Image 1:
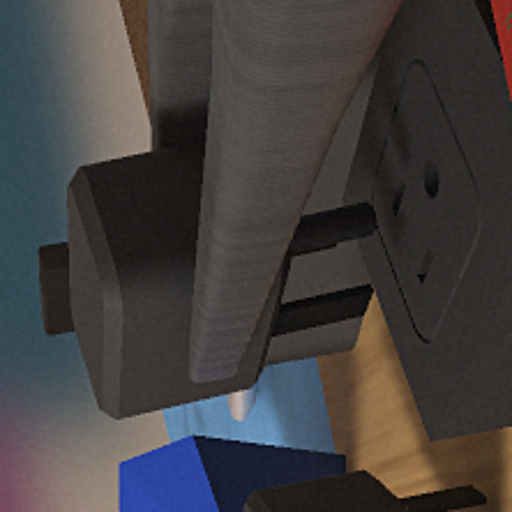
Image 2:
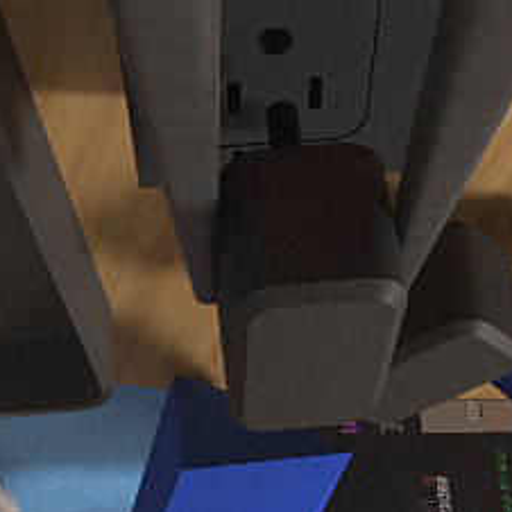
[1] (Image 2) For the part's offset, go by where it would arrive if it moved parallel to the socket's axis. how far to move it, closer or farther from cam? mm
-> closer, 6 mm
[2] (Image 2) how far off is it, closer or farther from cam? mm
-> farther, 6 mm
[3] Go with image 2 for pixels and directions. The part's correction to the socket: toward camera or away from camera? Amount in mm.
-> Toward camera, 6 mm.
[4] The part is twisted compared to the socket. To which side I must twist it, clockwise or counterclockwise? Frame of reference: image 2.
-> Counterclockwise
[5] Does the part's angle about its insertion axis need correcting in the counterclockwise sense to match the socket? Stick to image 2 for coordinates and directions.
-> Yes.
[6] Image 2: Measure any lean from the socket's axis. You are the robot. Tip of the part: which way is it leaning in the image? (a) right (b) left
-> b
